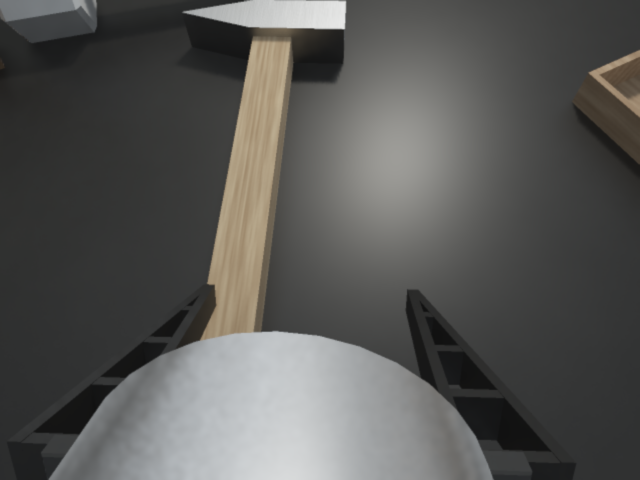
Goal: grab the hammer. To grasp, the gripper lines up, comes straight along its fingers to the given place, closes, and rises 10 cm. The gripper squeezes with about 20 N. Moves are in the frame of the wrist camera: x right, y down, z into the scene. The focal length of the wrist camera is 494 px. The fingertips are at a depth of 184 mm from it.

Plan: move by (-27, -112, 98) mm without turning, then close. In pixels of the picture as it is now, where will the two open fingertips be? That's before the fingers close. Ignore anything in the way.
(204, 80) and (328, 81)

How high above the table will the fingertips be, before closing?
14 mm

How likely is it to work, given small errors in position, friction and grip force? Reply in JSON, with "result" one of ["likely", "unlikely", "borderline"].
{"result": "likely"}
